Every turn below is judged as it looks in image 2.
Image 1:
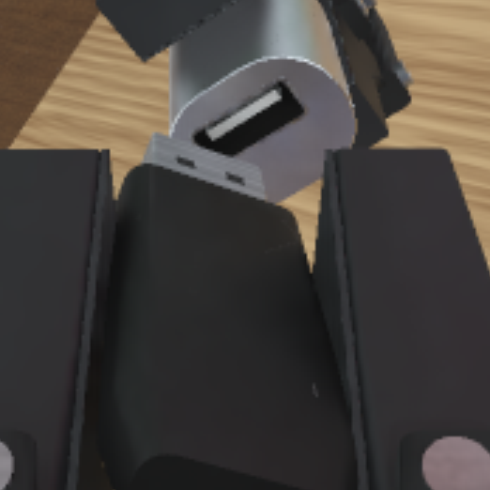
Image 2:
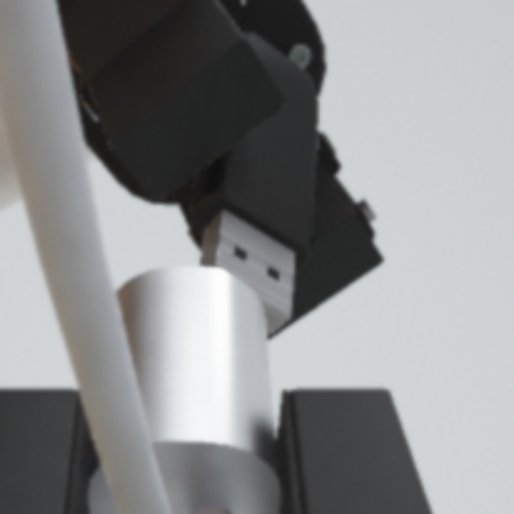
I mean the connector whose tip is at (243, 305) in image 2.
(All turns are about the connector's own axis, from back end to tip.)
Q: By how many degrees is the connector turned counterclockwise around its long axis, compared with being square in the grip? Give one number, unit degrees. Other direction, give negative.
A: 21
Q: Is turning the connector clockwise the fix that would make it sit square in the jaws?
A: Yes
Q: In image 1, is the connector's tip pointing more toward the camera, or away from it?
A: Away
